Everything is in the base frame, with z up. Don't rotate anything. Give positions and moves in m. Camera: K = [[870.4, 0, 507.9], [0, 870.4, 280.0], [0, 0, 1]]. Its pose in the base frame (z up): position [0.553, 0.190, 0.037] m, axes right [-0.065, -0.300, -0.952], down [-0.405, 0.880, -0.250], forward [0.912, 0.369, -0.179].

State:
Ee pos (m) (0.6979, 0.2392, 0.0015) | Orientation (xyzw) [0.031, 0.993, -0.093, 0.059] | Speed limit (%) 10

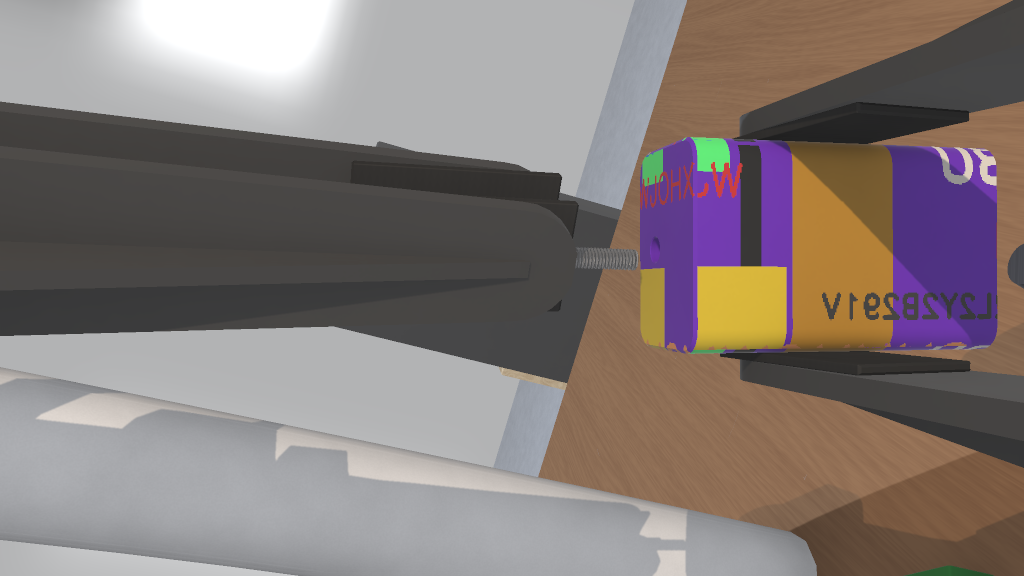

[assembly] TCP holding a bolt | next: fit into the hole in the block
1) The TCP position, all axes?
(0.6979, 0.2392, 0.0015)

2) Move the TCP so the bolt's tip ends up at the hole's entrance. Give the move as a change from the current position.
(-0.0009, -0.0032, -0.0025)
